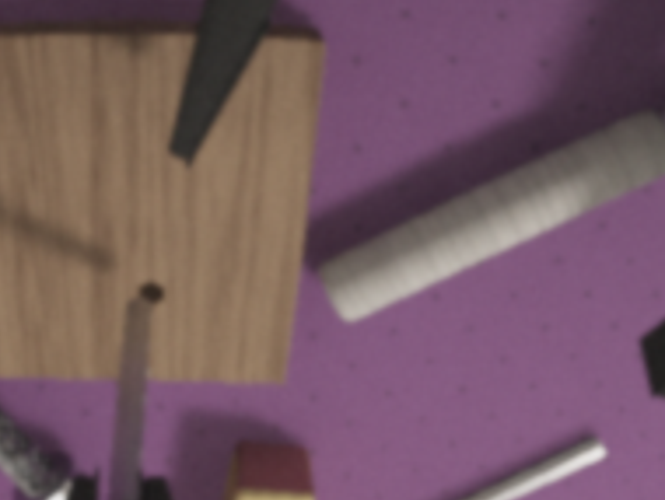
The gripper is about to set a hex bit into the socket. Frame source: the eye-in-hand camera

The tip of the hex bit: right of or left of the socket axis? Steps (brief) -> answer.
Leading end at (139, 306), socket at (151, 293)
Gap along the axis ≈ 8.6 mm
Pushed straight in, it lands at (140, 282)
Its miss has a component of 11.2 px left
Scale that way ≈ 4.96 px/mm
Offset = 11.2 / 4.96 = 2.3 mm
So: left
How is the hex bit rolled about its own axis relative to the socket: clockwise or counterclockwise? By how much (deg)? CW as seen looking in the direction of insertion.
Unclear from this view: somewhere between 28° clockwise and 7° counterclockwise. A closer look or another angle would help.
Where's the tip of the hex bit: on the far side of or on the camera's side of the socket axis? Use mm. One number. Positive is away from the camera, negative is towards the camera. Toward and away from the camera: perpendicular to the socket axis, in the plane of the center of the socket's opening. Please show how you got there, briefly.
Leading end at (139, 306), socket at (151, 293)
Gap along the axis ≈ 8.6 mm
Pushed straight in, it lands at (140, 282)
Its miss has a component of 10.4 px towards the camera
Scale that way ≈ 4.08 px/mm
Offset = 10.4 / 4.08 = 2.5 mm
So: -2.5
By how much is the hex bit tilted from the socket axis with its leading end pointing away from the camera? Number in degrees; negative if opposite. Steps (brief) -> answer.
Leading end at (139, 306)
30 mm back along its center line: (129, 423)
If it were straight, that would be at (131, 409)
The difference has a component of 14.8 px away from the camera
At about 4.38 px/mm, that's 14.8 / 4.38 = 3.4 mm
Its tail end leans asin(3.4 / 30) = 7° that way, so its leading end points towards the camera
So: -7
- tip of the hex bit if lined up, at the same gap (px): (150, 317)
